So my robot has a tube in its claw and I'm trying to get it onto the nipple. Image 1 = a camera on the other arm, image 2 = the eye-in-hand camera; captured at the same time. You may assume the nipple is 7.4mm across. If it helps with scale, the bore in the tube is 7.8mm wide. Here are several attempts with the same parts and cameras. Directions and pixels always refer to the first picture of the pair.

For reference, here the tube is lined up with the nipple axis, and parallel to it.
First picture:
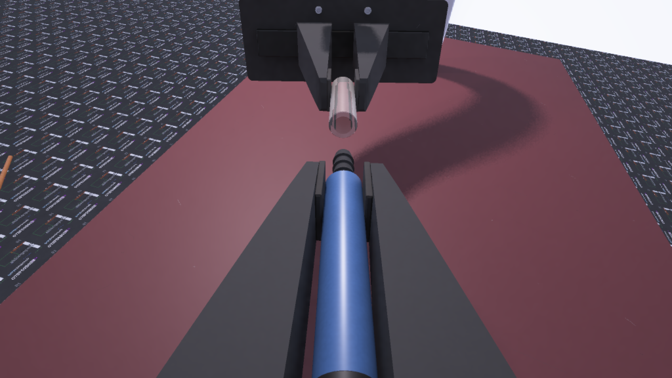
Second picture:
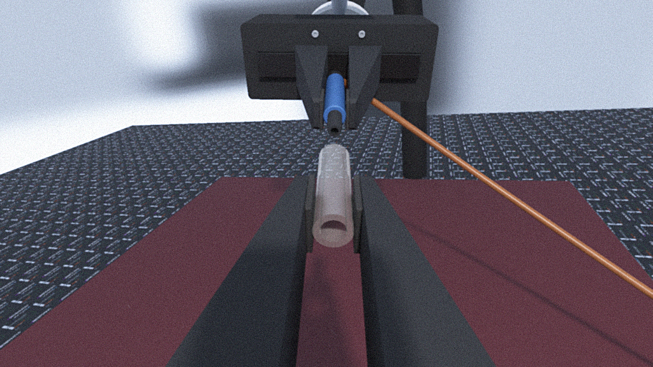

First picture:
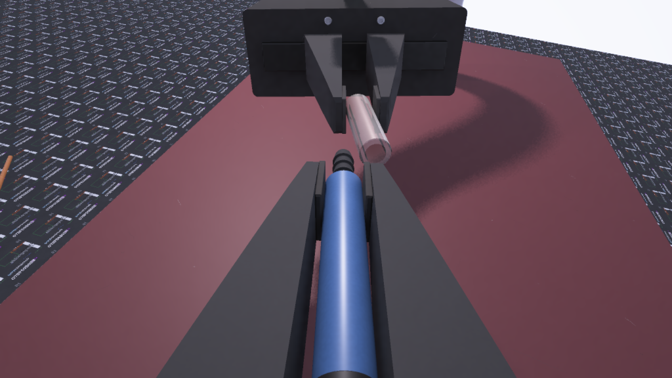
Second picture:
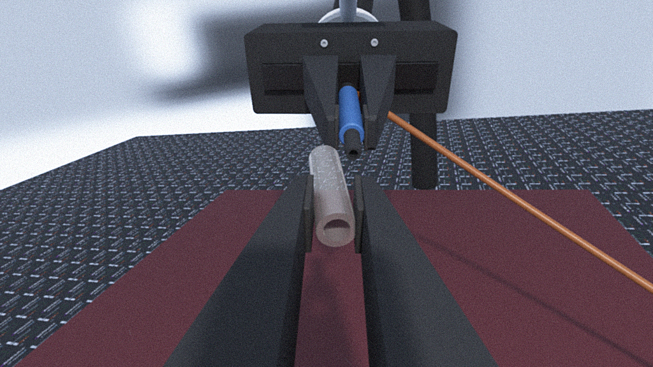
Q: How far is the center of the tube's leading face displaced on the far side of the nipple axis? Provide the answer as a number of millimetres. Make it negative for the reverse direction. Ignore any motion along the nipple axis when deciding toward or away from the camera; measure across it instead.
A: 1.8
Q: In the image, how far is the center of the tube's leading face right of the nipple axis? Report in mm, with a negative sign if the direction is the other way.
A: 11.6
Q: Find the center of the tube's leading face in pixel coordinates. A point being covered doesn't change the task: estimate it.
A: [375, 153]

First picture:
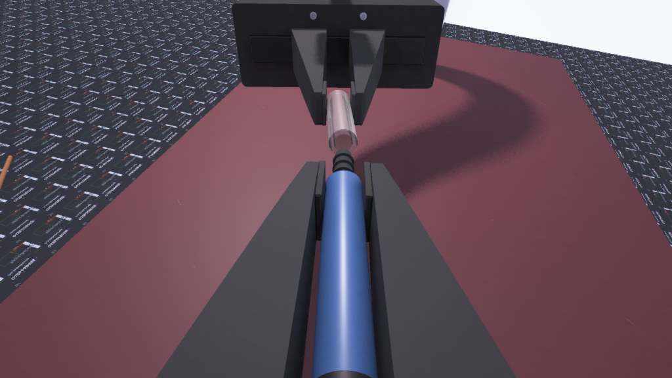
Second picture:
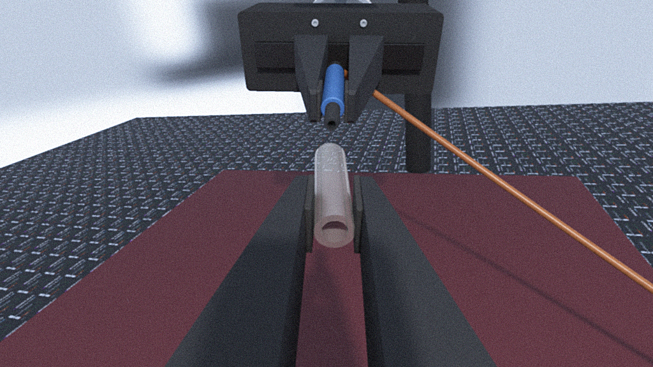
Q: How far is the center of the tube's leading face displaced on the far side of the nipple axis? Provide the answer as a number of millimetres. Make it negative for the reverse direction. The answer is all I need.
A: 4.9
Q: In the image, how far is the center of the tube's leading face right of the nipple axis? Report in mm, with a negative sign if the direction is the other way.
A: 0.0
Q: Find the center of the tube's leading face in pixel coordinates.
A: [343, 142]

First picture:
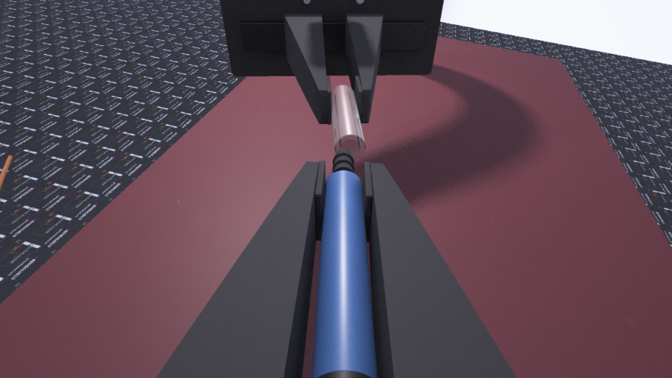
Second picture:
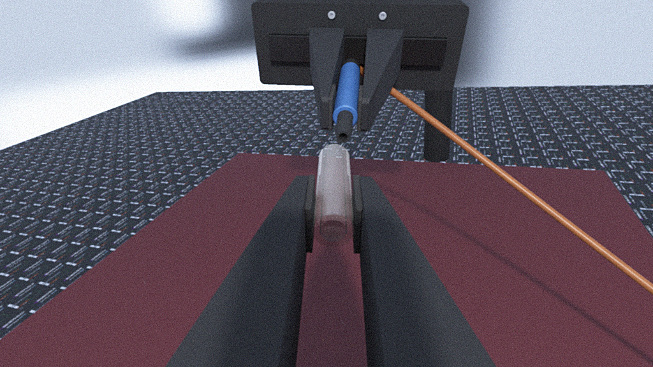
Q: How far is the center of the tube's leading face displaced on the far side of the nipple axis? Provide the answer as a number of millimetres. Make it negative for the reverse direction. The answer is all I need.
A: 3.0
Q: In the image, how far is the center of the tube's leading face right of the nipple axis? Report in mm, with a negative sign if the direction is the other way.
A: 2.7
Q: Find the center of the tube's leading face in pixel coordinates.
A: [350, 148]
